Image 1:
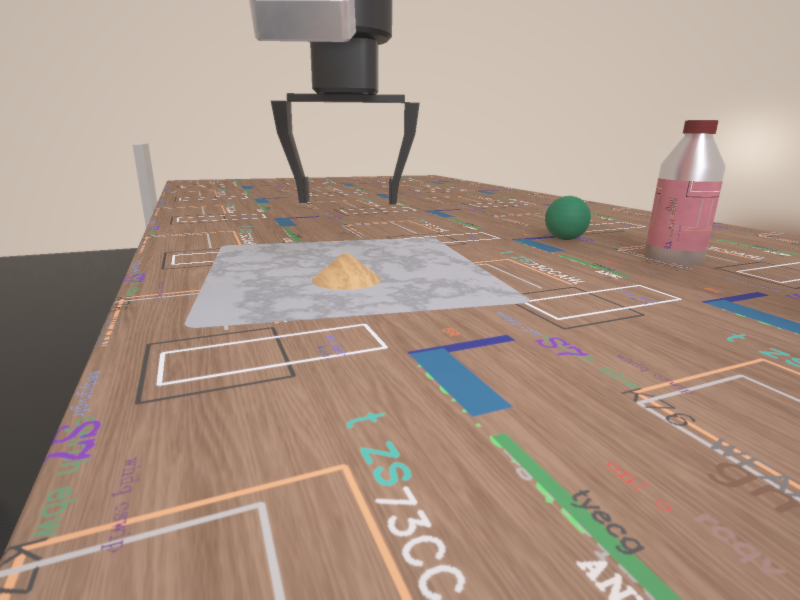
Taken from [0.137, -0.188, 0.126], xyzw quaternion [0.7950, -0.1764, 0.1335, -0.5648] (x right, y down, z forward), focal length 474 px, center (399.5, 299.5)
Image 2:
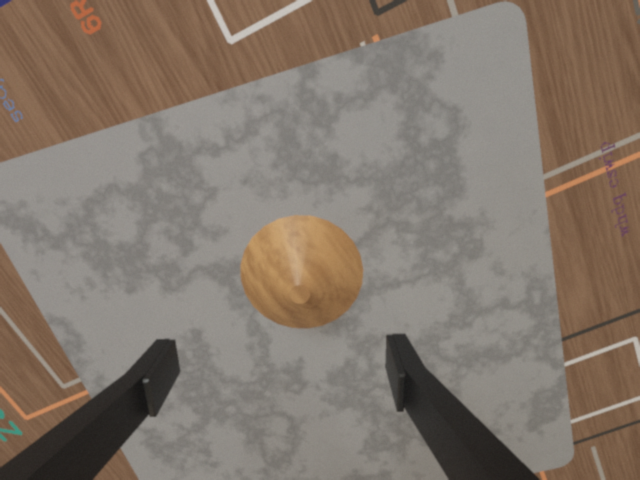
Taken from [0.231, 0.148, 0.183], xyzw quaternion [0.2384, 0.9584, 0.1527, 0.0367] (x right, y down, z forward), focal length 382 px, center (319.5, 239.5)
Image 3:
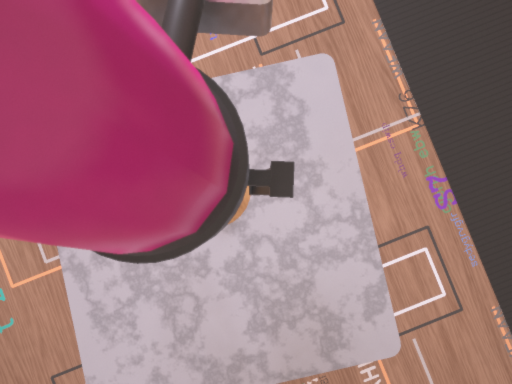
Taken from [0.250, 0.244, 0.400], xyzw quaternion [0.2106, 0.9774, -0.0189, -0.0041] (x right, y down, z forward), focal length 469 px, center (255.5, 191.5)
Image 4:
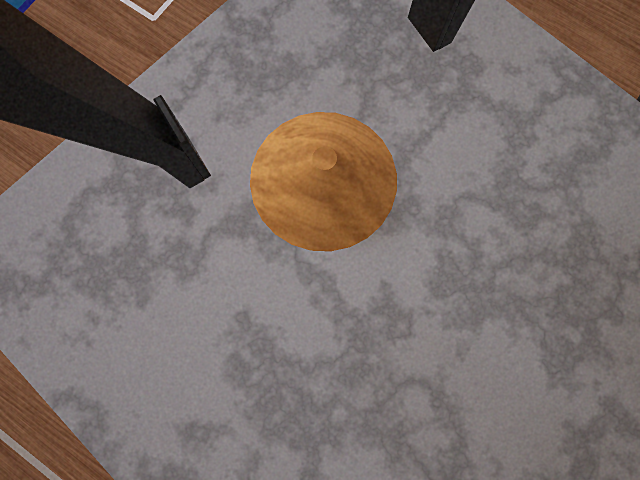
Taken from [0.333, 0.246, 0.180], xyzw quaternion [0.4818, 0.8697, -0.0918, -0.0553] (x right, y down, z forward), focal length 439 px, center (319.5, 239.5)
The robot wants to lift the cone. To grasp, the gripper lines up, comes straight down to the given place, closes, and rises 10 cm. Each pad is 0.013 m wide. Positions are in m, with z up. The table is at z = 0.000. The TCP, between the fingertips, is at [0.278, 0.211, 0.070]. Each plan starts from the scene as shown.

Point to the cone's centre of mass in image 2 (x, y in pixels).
[301, 280]

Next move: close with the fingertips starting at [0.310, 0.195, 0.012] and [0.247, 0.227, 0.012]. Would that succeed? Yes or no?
No

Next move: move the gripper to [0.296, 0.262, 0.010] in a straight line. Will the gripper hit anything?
No.
